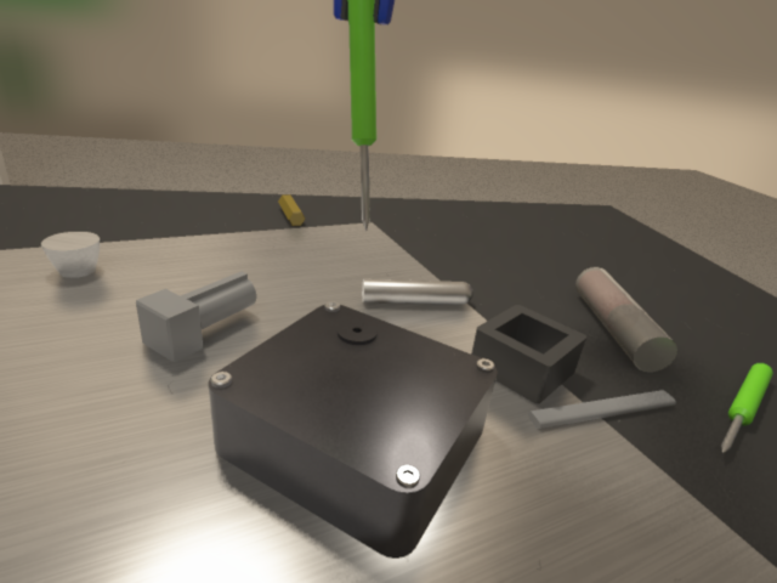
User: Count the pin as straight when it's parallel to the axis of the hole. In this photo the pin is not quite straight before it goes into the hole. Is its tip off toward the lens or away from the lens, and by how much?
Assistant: Toward the lens, 17°
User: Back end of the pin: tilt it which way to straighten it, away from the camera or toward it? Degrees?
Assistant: Toward the camera, 17°
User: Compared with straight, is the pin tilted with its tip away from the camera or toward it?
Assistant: It's tilted with its tip toward the camera.
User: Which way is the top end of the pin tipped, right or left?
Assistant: It's tipped left.
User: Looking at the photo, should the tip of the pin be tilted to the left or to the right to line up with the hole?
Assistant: To the left.
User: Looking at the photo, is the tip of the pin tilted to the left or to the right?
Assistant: To the right.
